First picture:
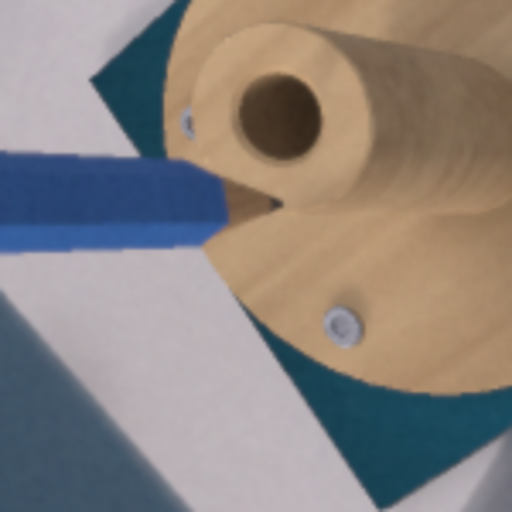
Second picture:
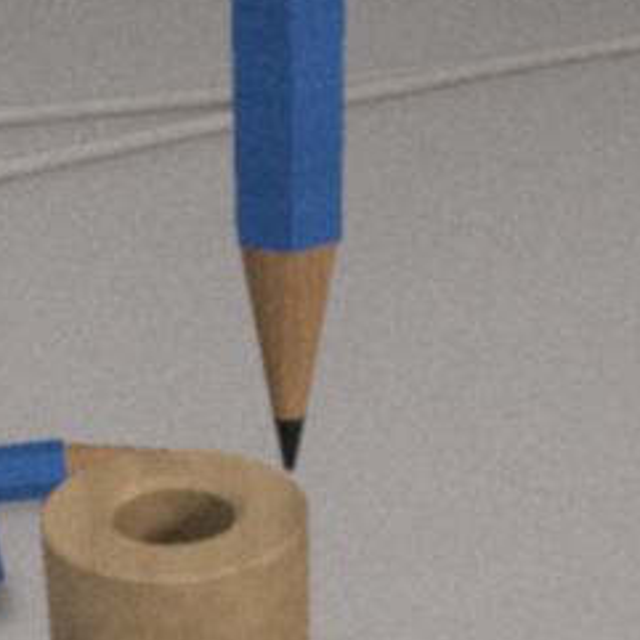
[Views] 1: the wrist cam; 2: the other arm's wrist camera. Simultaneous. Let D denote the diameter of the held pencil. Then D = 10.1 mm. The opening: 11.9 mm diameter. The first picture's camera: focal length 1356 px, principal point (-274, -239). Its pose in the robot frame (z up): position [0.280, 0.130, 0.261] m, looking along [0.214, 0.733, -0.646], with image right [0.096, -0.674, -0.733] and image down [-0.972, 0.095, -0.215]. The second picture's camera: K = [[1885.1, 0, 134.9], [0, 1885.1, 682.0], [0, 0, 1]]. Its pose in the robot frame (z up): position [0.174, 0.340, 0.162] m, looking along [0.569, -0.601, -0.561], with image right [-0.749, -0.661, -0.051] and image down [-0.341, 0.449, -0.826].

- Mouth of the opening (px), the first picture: (276, 115)
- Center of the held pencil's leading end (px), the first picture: (280, 203)
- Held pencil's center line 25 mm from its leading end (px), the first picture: (182, 202)
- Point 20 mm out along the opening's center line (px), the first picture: (203, 108)
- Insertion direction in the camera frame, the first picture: [0.73, 0.21, 0.65]
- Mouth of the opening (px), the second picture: (173, 509)
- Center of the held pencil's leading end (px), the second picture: (289, 468)
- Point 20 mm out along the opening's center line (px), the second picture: (165, 315)
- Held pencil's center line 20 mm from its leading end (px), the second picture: (288, 262)
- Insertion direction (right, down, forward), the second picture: [0.05, 0.83, 0.56]
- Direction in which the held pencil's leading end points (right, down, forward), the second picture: [0.05, 0.83, 0.56]
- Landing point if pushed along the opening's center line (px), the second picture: (289, 528)
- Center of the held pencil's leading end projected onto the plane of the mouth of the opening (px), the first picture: (302, 203)
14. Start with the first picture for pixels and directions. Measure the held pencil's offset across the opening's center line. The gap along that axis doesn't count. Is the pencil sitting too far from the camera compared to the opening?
No
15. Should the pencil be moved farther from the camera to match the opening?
Yes
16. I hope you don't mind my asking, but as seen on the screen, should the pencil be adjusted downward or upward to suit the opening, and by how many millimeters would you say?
Upward, 11.4 mm
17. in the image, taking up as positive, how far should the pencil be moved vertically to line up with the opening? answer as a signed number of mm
+11.4 mm
